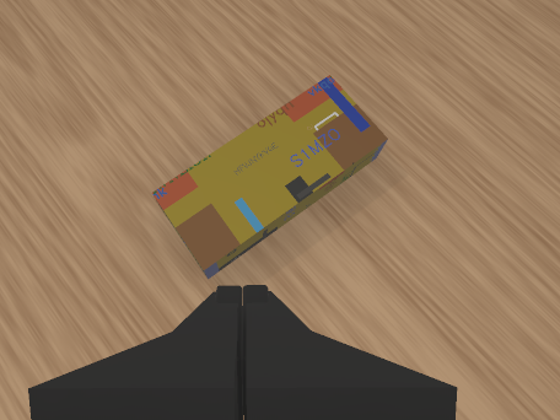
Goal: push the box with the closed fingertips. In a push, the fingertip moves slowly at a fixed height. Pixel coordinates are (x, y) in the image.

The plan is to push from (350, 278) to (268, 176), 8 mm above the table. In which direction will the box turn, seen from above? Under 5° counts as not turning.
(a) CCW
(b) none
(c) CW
b
